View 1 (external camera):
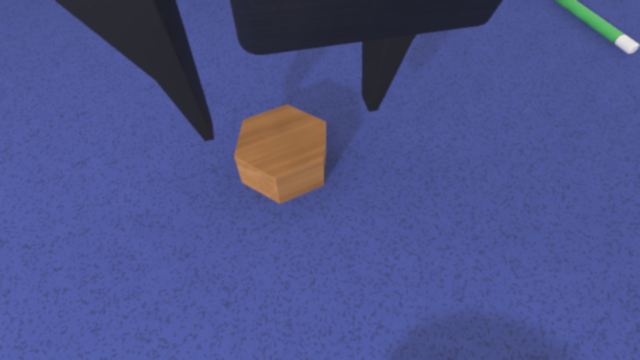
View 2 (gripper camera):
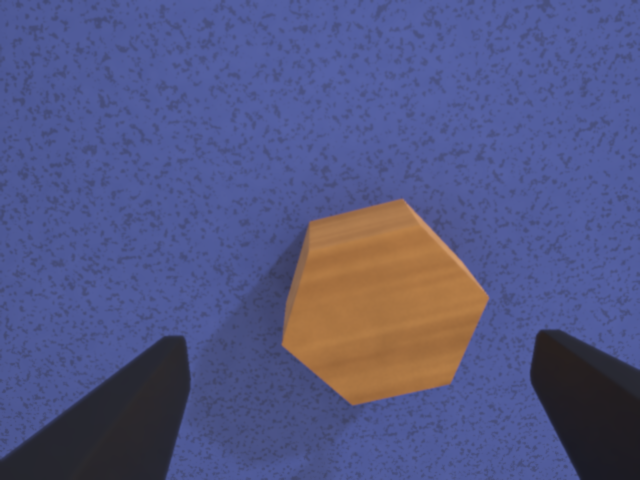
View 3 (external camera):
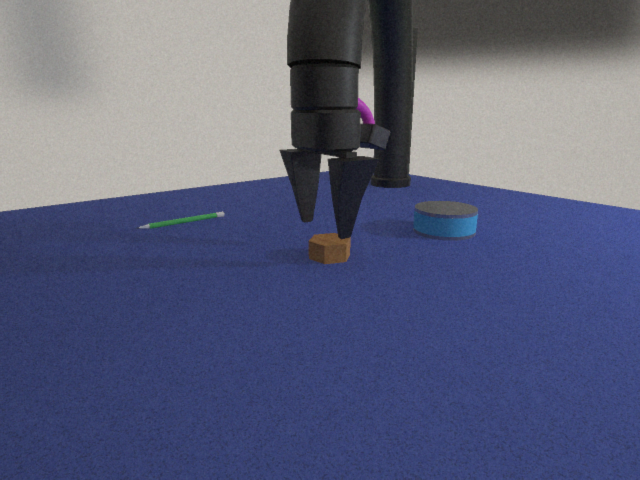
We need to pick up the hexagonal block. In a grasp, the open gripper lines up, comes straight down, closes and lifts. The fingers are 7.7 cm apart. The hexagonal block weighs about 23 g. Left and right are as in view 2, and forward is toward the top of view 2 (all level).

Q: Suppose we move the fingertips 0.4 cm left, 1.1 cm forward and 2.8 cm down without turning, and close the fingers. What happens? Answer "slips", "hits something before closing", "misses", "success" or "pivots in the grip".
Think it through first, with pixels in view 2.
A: Open fingertips: (194, 262) and (477, 258)
Their height above the table: 0.4 cm
Way in: clear.
The fingers overlap it by 1.8 cm from their tips.
Width at the pads: 4.6 cm
Once gripped, the pads press on it about 5° from head-on.
Weight: about 23 g
Center of mass: (377, 300), 0.9 cm horizontally from the middle of where it's gripped
The pads can hold that.
Answer: success

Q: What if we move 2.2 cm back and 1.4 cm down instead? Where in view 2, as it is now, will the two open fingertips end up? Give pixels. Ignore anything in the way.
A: (209, 398) and (497, 393)

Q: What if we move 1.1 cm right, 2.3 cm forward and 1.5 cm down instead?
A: (243, 240) and (567, 236)

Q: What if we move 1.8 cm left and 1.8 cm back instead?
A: (120, 426) and (446, 420)

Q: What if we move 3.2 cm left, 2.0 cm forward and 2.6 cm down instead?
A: (82, 237) and (378, 233)

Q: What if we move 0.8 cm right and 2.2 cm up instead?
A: (203, 432) and (631, 424)
